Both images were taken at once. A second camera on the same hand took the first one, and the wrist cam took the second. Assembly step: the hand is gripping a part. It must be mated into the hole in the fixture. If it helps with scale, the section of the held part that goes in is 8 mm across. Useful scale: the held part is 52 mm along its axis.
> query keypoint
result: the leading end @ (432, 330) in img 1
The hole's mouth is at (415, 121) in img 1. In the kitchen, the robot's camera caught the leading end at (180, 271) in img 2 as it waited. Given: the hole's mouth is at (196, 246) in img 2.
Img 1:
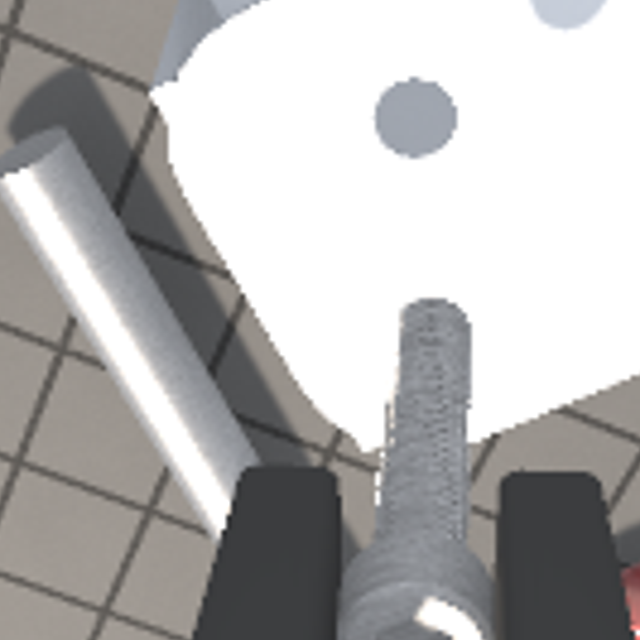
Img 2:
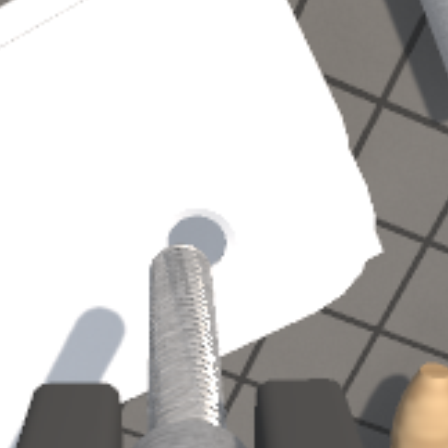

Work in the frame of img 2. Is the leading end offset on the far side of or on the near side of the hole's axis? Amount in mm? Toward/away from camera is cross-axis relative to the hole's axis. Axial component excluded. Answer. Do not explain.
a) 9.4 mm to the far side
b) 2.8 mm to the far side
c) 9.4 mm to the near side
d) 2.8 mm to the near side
c
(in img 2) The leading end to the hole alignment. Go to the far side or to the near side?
Far side
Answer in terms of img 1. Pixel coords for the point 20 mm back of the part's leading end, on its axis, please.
(426, 438)
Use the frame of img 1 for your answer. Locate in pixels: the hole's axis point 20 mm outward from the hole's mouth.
(411, 203)
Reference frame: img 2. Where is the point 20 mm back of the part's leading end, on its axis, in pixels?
(183, 349)
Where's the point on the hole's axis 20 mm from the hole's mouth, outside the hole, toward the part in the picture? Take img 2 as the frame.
(198, 307)
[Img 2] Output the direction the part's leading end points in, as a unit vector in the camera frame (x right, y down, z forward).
[-0.03, -0.53, 0.84]
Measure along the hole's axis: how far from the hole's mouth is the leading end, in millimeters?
28.4 mm
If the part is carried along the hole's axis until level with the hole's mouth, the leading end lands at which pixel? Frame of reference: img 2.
(180, 186)
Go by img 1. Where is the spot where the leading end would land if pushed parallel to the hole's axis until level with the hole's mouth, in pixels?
(435, 204)
